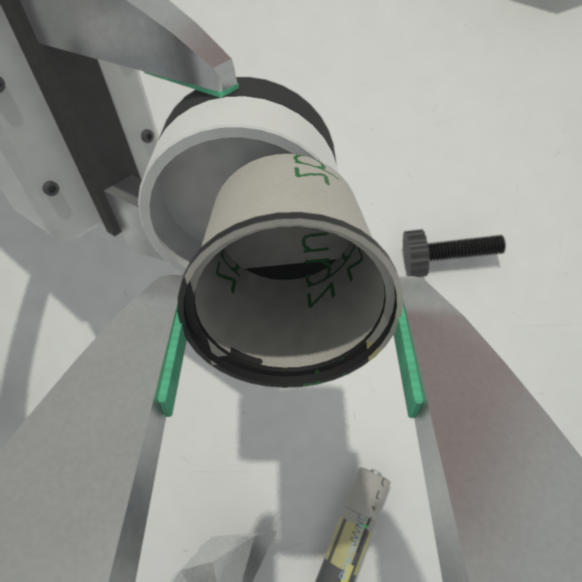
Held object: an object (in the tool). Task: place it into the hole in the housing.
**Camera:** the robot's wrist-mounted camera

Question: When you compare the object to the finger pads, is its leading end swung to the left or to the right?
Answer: Left
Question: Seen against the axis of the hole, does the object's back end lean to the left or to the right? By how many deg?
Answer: 1 degree right
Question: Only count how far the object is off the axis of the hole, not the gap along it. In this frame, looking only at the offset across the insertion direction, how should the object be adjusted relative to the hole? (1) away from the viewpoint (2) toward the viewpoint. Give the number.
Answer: 1
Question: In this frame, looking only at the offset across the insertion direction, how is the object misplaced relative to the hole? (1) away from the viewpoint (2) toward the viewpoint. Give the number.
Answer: 2
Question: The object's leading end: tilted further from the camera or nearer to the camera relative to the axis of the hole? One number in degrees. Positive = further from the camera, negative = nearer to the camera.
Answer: 6
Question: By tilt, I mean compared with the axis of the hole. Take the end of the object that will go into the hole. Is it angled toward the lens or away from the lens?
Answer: Away from the lens
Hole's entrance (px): (242, 222)
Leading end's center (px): (285, 223)
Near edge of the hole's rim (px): (243, 137)
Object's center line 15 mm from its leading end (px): (288, 264)
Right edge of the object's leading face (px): (357, 227)
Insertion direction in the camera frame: [-0.01, -0.71, 0.70]
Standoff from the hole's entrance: 2 mm
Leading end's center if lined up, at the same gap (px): (241, 227)
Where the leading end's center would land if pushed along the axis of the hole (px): (285, 218)
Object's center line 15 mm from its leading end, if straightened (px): (285, 270)
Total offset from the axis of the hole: 10 mm
